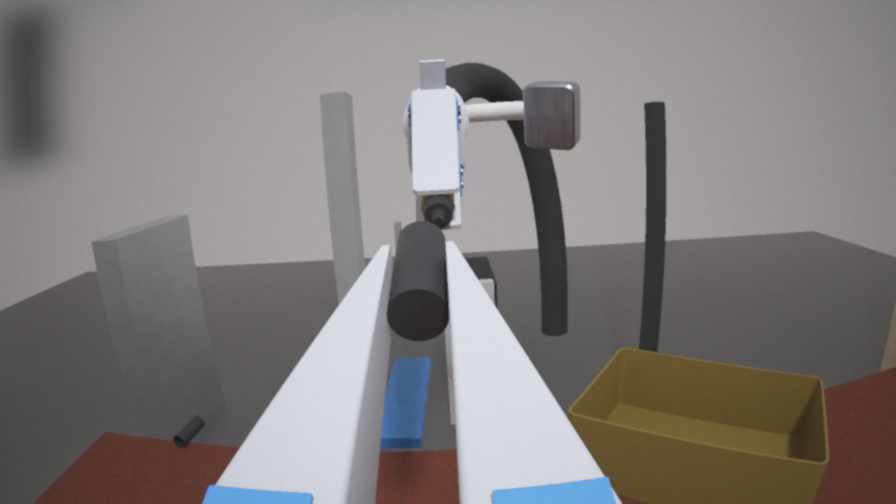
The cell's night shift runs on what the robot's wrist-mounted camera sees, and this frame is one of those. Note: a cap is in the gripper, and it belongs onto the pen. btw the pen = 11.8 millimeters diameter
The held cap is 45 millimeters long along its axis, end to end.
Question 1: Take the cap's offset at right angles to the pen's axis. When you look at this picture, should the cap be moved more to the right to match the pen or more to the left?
right
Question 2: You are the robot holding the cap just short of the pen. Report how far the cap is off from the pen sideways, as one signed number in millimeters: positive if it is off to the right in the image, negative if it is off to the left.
-5.8 mm
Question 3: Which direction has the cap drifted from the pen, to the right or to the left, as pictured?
It has drifted to the left.
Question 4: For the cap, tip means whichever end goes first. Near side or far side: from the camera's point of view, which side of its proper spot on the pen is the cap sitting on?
Far side
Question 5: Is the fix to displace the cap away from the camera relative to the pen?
No
